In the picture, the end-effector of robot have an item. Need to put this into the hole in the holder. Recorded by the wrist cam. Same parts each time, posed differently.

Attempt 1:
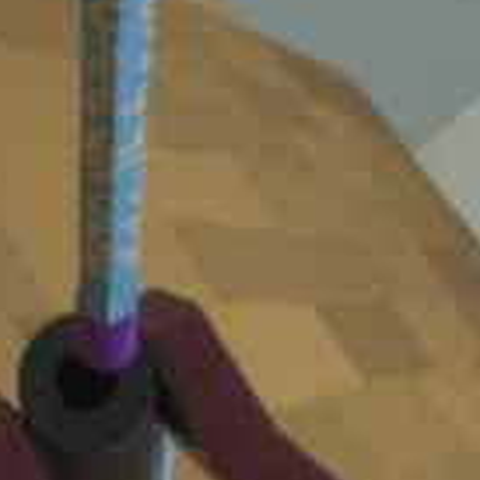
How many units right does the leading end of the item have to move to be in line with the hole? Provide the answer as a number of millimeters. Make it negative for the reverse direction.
-2.5
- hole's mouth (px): [85, 378]
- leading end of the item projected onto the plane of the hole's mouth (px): [105, 365]

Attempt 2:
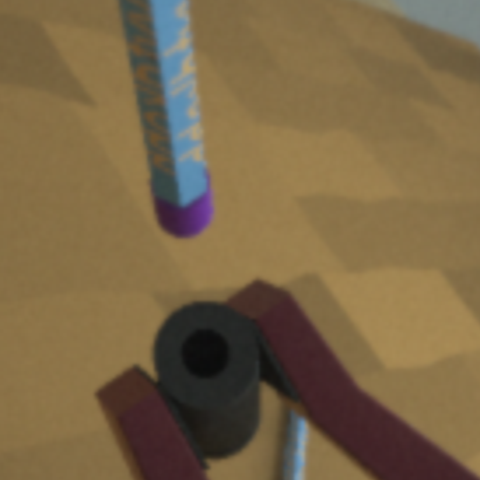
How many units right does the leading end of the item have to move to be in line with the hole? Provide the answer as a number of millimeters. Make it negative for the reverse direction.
0.0
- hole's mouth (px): [205, 353]
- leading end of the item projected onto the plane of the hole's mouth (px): [205, 353]

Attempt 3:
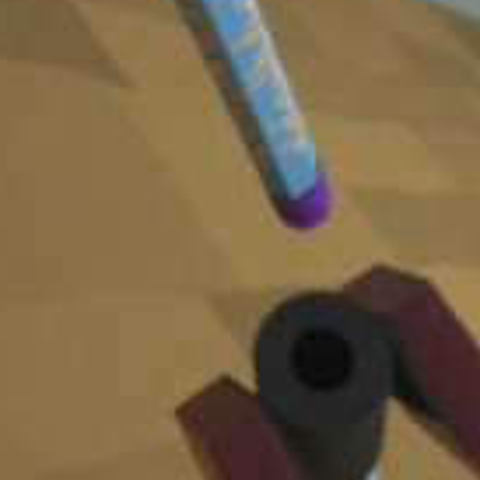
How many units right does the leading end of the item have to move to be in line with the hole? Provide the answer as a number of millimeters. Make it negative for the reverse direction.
+2.0
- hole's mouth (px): [322, 359]
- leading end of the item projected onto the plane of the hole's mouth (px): [305, 220]

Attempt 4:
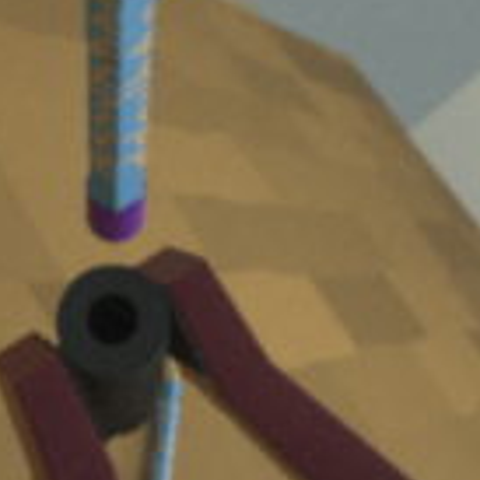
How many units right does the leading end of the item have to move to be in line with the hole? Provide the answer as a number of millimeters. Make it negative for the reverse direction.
0.0
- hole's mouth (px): [112, 319]
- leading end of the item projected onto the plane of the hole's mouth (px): [112, 319]

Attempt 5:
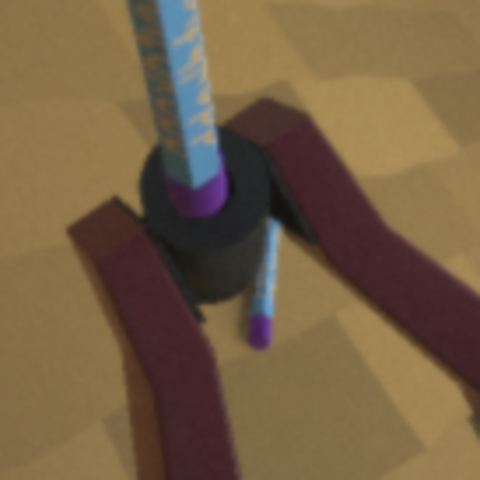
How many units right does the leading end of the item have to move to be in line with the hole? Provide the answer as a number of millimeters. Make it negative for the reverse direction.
+0.8
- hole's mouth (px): [204, 186]
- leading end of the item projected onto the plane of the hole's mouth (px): [198, 193]
